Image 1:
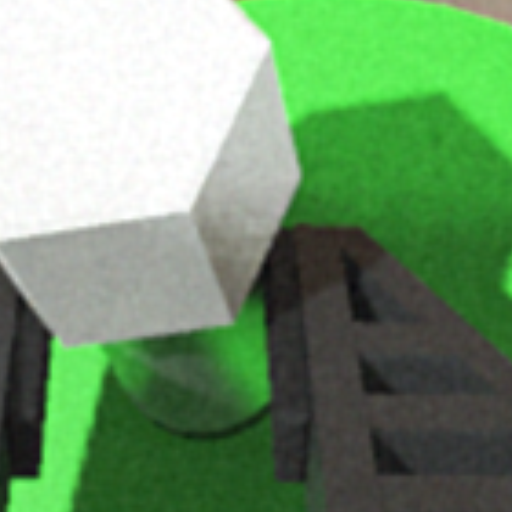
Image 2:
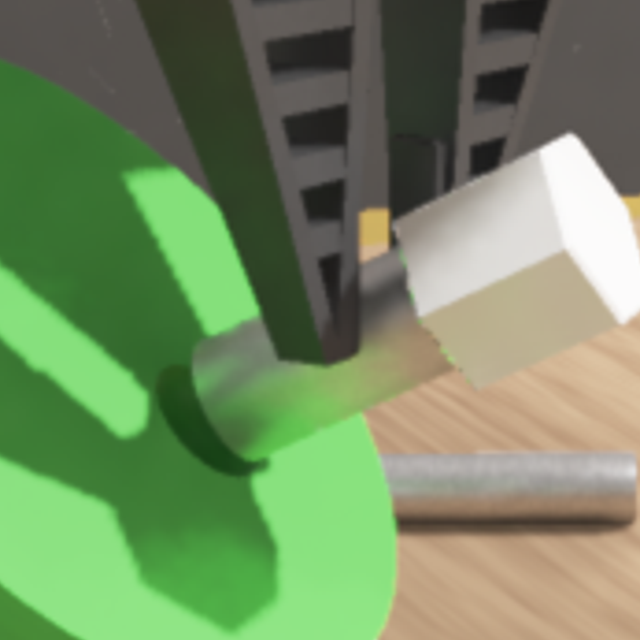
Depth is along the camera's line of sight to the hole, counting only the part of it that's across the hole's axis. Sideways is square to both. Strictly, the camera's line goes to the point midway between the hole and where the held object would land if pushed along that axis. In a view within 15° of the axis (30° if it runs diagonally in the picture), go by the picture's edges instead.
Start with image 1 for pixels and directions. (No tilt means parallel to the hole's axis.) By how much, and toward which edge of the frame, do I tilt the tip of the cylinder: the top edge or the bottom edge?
13° toward the top edge

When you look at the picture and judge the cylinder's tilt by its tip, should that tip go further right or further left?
The tip should go further left.

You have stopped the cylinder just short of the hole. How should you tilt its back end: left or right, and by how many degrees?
Right, 6°
